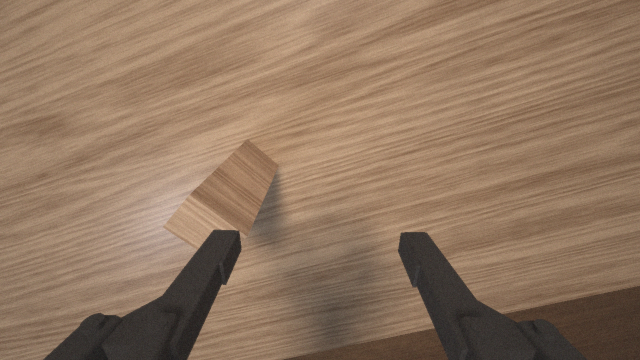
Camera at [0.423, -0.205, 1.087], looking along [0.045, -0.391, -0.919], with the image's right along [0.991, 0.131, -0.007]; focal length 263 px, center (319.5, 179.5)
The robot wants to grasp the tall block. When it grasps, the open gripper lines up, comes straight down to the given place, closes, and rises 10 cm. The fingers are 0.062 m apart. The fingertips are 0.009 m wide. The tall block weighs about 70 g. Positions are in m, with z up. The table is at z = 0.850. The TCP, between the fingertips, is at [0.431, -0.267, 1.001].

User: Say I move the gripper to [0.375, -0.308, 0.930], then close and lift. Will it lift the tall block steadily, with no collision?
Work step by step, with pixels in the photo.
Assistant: Open fingertips: [188, 217] and [278, 218]
Their height above the table: 0.080 m
Way in: clear.
The fingers overlap it by 0.035 m from their tips.
They meet a corner or a slope.
That's too steep for friction to hold.
Answer: No
